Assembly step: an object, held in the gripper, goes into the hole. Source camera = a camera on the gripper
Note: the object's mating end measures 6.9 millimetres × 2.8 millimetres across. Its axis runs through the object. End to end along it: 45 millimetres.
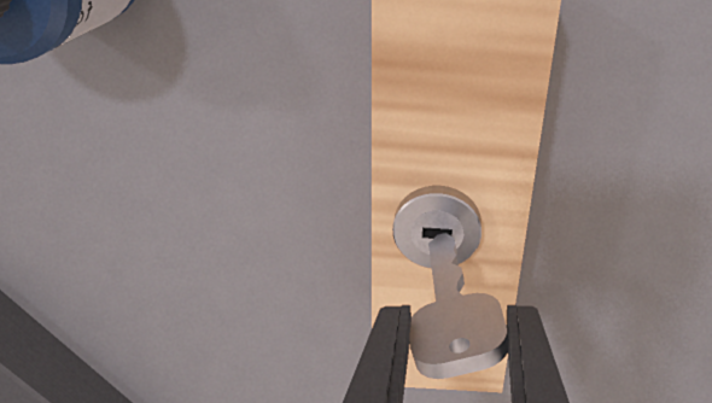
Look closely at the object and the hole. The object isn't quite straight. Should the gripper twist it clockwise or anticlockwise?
clockwise
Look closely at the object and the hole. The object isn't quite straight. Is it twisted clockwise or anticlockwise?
anticlockwise
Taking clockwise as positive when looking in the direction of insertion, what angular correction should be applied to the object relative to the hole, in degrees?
15°
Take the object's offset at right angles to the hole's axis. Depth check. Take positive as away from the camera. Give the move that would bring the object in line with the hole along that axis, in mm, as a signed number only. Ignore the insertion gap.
-1
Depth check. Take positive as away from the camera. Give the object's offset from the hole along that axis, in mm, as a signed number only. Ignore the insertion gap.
+1
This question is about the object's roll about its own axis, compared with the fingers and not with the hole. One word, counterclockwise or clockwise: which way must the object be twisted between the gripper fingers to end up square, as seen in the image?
clockwise
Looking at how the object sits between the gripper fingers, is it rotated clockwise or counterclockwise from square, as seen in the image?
Counterclockwise
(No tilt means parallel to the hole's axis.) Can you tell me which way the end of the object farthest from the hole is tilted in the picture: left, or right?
Right
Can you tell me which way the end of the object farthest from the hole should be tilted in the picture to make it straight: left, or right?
Left
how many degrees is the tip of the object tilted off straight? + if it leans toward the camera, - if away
-2°
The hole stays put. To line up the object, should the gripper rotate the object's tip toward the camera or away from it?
Rotate the tip 2° toward the camera.
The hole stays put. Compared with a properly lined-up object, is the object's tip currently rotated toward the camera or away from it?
The tip is rotated 2° away from the camera.
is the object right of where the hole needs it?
yes
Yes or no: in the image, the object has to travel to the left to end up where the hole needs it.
Yes
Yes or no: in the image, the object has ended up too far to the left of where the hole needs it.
No
